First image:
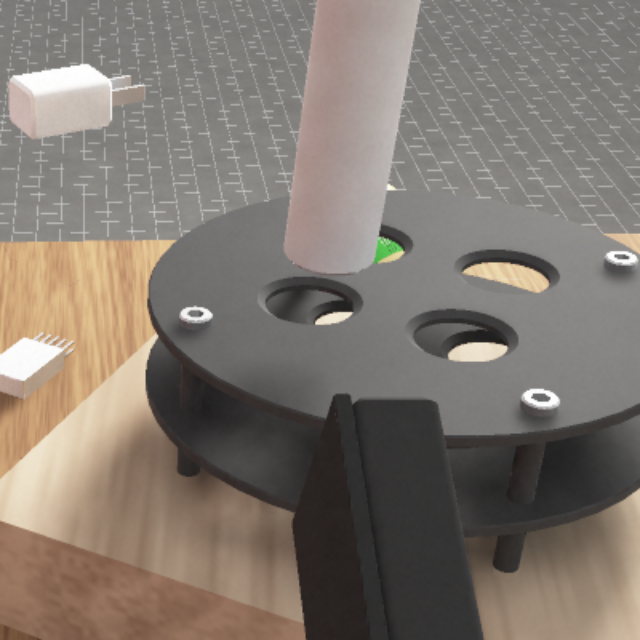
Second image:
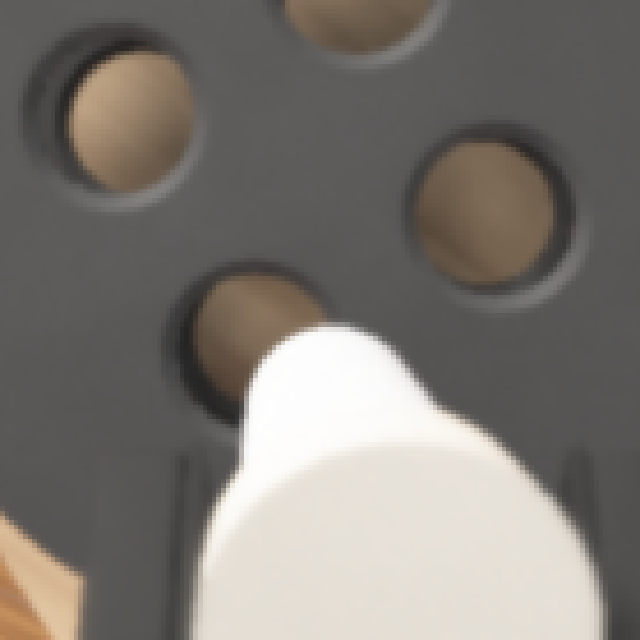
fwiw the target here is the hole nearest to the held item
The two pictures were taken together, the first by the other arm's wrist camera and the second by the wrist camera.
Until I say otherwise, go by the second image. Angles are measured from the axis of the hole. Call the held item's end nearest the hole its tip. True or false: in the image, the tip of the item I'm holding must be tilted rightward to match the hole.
True
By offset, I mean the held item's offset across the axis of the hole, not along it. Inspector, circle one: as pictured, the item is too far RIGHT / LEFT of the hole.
Right
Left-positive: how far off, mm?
-9 mm
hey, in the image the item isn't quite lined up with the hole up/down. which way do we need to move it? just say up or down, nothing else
up
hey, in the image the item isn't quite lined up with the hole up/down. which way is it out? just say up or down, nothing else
down
